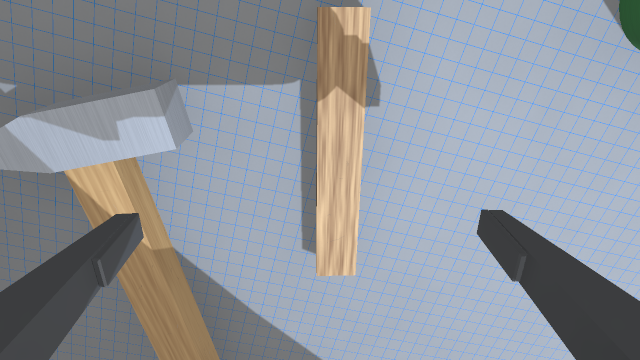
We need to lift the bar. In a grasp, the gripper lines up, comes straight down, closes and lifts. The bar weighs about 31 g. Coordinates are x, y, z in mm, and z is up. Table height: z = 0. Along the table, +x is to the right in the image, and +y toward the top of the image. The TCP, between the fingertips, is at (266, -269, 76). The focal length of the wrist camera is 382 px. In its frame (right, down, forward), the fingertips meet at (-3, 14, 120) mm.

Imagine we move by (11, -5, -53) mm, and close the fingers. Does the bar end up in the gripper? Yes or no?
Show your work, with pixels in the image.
Open fingertips: (215, 172) and (452, 170)
Their height above the table: 24 mm
Way in: clear.
Between the pads: nothing. They close 4 mm short of it.
Answer: No

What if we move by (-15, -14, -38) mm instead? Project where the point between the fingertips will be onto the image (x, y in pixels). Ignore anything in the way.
(275, 207)

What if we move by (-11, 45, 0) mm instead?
(268, 76)
